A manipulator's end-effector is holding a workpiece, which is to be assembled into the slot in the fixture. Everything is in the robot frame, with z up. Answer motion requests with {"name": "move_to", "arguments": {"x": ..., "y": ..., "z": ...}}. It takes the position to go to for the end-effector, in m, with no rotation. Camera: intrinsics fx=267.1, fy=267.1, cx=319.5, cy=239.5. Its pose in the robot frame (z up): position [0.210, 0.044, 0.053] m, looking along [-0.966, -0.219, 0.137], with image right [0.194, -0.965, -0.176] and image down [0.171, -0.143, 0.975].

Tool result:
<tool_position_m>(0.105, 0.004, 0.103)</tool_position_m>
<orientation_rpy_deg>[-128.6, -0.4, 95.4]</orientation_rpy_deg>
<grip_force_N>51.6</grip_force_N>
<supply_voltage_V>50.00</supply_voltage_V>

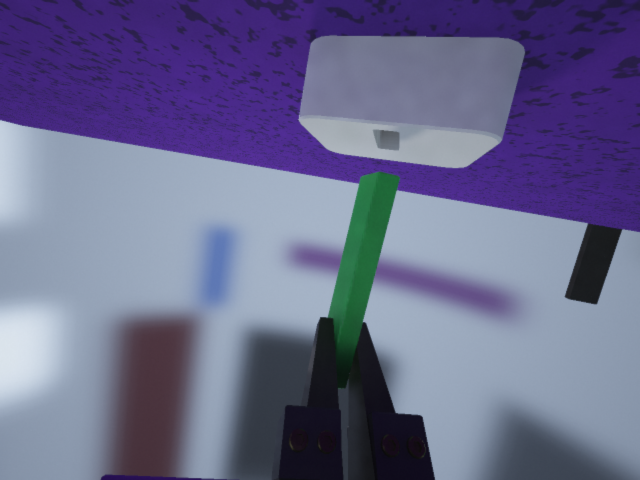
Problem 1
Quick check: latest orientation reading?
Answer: [-128.6, -0.4, 95.4]
